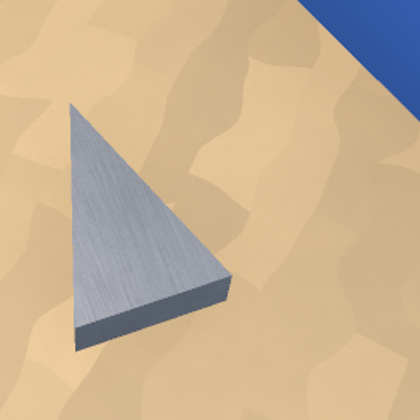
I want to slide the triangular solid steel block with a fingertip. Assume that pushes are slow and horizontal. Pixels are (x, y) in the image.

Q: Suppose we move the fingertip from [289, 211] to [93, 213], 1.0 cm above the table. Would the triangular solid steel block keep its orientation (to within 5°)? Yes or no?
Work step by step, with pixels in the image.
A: In the image, it goes mostly left.
The center of mass is at [123, 241]. Projected to the push's height, it's at [123, 235].
The push's line passes above the center of mass.
Pushing left, above the center of mass, turns it counterclockwise.
Answer: No
